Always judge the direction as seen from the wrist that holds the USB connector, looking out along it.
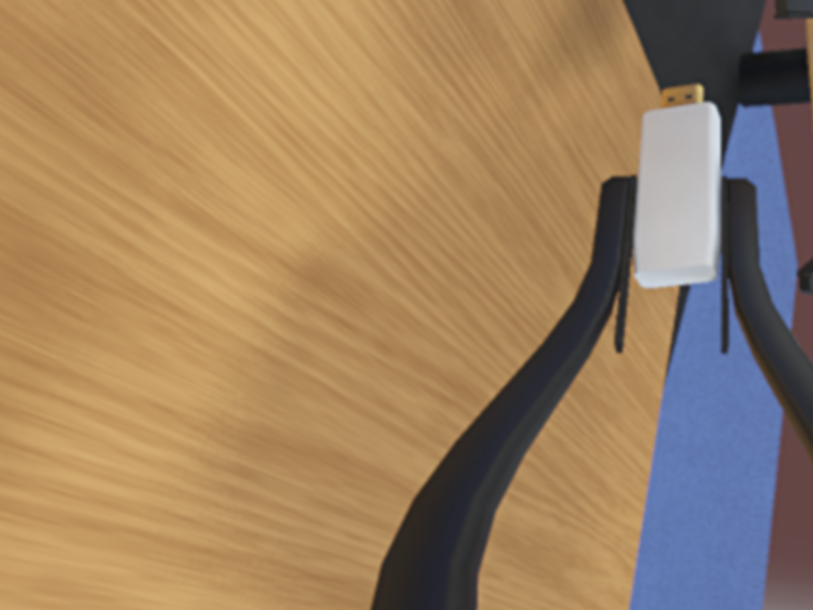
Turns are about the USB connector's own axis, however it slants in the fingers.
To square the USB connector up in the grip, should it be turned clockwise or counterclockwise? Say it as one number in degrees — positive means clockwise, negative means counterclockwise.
14
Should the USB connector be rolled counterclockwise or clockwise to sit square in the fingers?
Clockwise
